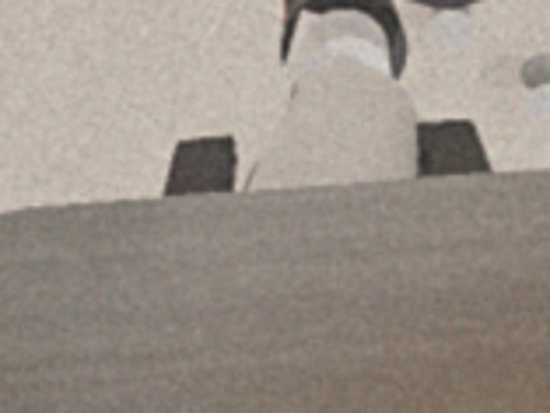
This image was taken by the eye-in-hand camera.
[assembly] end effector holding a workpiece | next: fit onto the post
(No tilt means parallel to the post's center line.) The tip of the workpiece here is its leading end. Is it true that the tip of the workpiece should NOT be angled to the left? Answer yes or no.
no
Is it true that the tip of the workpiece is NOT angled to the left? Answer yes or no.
yes
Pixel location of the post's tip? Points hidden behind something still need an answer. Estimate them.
(350, 98)
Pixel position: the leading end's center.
(353, 126)
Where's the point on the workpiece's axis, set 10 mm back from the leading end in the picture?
(343, 159)
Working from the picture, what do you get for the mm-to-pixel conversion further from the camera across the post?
6.7
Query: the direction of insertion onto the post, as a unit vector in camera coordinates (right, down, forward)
[-0.06, -0.34, 0.94]
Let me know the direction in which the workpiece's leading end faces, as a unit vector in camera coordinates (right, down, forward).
[0.11, -0.34, 0.93]
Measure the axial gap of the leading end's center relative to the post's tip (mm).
9.8
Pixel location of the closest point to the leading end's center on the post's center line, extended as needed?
(354, 125)
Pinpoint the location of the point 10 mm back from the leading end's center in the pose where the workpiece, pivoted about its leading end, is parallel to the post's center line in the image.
(357, 159)
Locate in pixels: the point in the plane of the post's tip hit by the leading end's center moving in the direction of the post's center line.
(349, 99)
